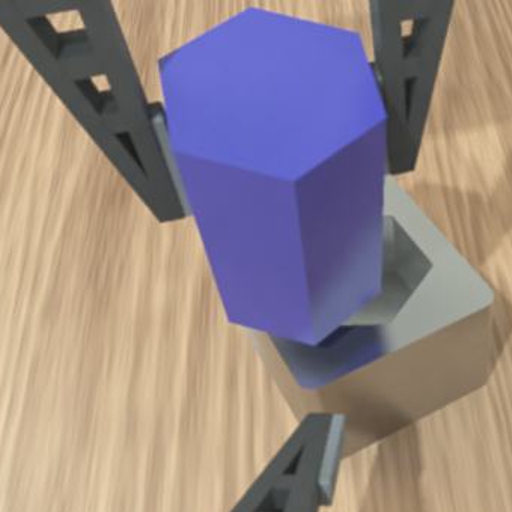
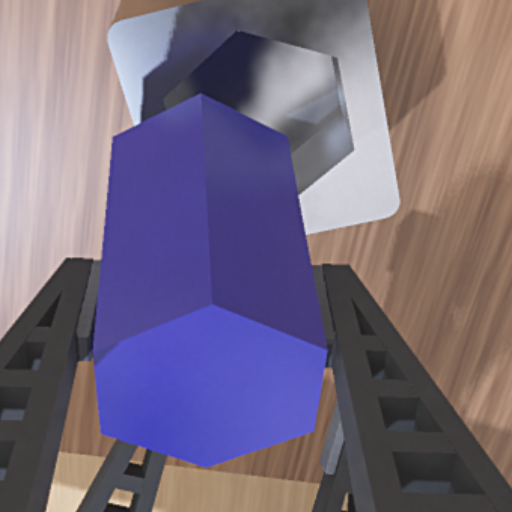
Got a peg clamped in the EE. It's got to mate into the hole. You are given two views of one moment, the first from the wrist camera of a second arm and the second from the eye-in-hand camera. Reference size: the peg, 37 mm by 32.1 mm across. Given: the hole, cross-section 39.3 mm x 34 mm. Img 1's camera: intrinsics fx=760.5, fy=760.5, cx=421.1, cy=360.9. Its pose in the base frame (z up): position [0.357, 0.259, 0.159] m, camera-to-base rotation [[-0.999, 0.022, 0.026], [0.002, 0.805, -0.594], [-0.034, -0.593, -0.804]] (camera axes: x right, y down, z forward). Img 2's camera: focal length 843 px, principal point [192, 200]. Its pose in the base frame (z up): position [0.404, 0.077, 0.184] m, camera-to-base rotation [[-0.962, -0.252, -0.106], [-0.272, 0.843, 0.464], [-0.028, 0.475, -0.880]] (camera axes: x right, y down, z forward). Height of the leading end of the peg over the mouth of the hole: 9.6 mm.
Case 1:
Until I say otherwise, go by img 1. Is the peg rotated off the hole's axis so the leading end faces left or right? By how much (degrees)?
3° left

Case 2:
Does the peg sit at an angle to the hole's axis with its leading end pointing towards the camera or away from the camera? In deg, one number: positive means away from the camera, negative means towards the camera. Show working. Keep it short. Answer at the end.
If it were straight, the peg would be seen about 44° from end-on
It's seen about 33° from end-on
Its tail end leans 44 - 33 = 11° towards the camera, so its leading end points away from the camera
Answer: 11

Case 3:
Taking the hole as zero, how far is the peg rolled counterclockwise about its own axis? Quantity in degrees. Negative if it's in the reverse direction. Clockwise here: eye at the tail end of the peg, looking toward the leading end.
-15

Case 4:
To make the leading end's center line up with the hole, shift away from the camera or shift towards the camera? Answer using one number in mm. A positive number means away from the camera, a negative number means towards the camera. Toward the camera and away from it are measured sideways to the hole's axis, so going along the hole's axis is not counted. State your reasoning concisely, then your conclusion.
Img 1: leading end at [297, 270], hole at [348, 267]
Img 2: leading end at [199, 176], hole at [260, 124]
Let g be the gap along the axis, d the offset away from img 1's camera, and s the offset to the right in img 1
s ≈ -11.2 mm
In img 1 it looks 1.0 mm out along the axis: 0.69 g + 0.72 d + 0.03 s = 1.0
In img 2 it looks 8.4 mm out along the axis: 0.4 g - 0.9 d + 0.18 s = 8.4
Solving: g = 9.6 mm, d = -7.3 mm
Answer: 7.3
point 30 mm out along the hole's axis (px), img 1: [332, 163]
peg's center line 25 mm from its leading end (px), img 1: [286, 195]
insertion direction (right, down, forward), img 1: [0.03, 0.59, 0.80]
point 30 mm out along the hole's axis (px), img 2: [267, 197]
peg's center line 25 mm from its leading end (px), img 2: [203, 268]
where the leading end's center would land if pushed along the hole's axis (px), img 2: [200, 154]
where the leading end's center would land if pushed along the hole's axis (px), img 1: [304, 300]

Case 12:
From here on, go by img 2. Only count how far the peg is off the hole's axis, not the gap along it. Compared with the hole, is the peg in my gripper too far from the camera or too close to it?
It's too far from the camera.
